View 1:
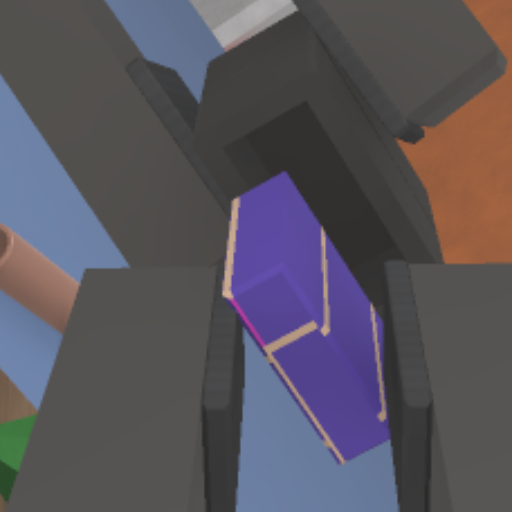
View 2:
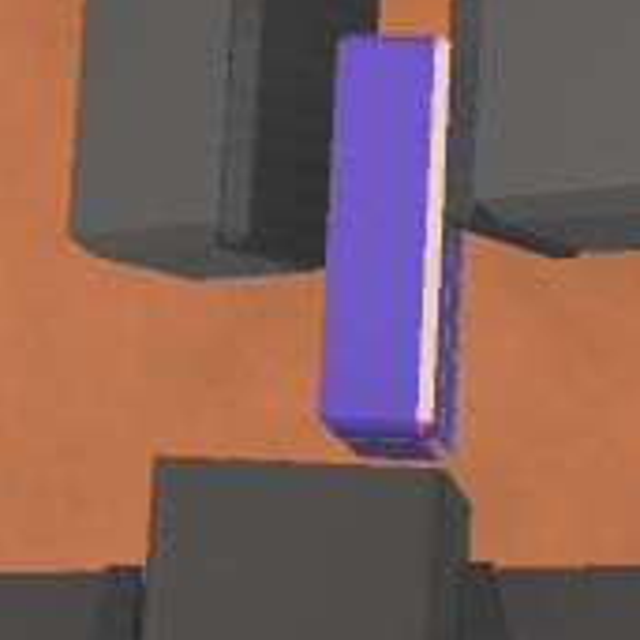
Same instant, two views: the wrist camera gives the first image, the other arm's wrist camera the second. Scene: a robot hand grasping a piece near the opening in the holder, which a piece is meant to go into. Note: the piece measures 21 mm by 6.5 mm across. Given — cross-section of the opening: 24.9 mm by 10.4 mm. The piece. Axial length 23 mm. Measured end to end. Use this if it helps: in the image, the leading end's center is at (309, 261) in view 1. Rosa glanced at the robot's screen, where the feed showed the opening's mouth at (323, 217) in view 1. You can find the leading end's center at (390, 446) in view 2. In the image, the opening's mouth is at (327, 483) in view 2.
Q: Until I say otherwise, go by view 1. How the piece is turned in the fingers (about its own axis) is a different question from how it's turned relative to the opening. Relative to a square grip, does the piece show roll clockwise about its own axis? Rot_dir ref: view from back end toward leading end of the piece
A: No
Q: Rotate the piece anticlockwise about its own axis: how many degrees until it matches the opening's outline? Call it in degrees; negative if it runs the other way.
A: 0.0
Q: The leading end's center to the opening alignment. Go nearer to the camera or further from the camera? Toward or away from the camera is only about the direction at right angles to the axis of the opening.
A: Nearer
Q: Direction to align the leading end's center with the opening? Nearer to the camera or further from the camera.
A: Nearer
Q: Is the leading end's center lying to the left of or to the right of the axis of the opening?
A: Left
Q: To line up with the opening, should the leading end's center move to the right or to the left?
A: Right
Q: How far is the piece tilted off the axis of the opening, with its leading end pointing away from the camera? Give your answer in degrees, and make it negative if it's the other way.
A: 0.0
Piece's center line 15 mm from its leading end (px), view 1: (311, 328)
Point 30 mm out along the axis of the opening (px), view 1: (330, 357)
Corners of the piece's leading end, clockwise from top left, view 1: (239, 199), (283, 175), (377, 320), (334, 343)
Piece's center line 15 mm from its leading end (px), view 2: (402, 201)
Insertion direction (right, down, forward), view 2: [-0.06, 0.99, -0.15]
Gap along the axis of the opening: 2.6 mm
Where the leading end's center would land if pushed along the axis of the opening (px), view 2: (387, 488)
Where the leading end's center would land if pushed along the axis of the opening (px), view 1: (309, 251)
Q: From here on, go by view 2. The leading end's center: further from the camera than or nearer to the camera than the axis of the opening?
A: Further
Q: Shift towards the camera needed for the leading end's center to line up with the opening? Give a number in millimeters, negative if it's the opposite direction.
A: 2.3
